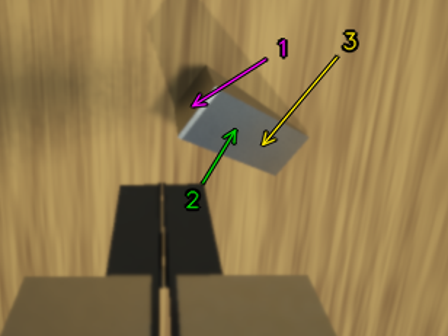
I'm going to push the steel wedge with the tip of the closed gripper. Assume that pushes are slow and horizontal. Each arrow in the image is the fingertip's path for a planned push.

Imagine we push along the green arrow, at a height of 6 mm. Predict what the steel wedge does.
It slides, and turns counterclockwise by about 30° (seen from above).
